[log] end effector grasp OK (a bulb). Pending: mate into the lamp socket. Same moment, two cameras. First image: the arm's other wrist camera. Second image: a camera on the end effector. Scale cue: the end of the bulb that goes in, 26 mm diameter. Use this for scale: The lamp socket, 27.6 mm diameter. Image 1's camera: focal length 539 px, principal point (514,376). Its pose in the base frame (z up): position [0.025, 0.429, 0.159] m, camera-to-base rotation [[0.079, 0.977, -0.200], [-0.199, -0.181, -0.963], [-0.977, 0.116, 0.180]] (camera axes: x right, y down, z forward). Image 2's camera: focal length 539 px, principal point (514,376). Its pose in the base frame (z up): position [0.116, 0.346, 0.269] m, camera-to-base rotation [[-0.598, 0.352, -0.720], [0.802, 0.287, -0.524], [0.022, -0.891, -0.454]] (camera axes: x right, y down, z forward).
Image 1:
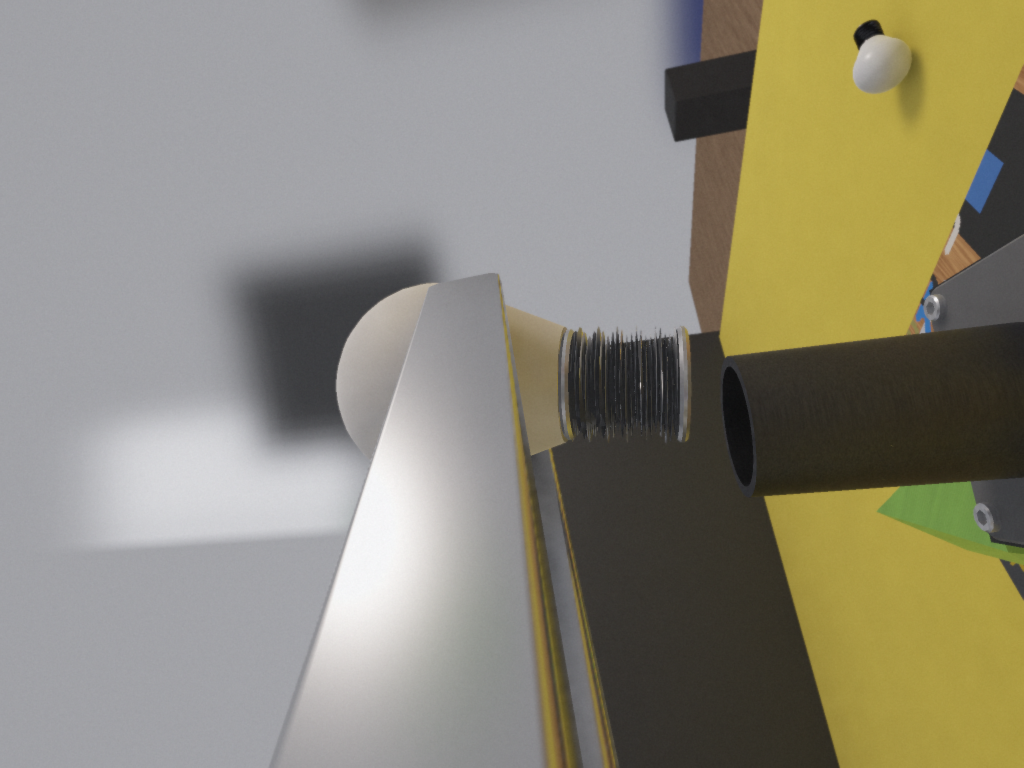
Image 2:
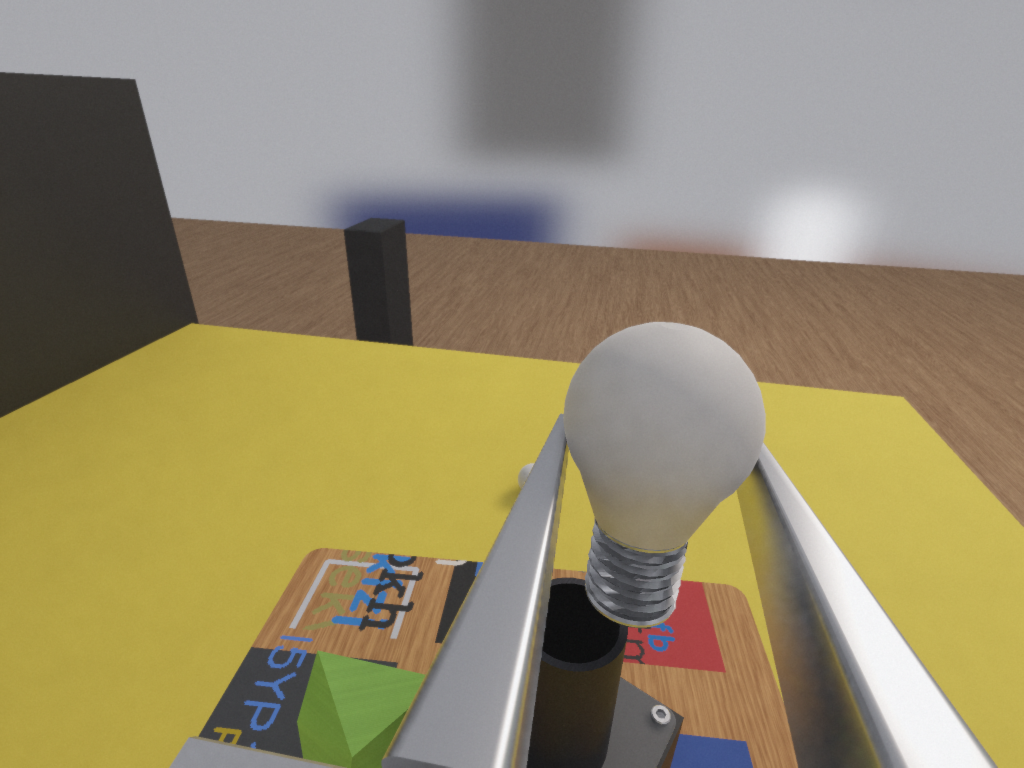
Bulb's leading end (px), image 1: (686,384)
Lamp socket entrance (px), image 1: (736,425)
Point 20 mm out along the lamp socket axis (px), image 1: (647,434)
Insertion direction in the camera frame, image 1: [0.98, -0.12, -0.18]
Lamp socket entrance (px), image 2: (572,620)
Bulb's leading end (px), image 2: (628,595)
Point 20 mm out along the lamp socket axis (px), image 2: (577,571)
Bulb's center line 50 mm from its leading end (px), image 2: (656,438)
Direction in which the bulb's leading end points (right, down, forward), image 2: [-0.07, 0.94, 0.35]
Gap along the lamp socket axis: 11.1 mm
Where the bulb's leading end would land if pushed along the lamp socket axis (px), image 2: (624,621)
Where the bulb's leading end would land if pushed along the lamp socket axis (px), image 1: (741,378)

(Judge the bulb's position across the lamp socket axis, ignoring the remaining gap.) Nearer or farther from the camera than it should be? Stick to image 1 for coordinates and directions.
nearer

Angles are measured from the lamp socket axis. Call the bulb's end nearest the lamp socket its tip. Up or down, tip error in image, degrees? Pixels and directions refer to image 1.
Down 6.5°

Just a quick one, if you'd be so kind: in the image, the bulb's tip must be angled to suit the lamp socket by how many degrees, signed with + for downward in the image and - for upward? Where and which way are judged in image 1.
-6.5°

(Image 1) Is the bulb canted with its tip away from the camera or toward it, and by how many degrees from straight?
Tip toward the camera, 2.7°
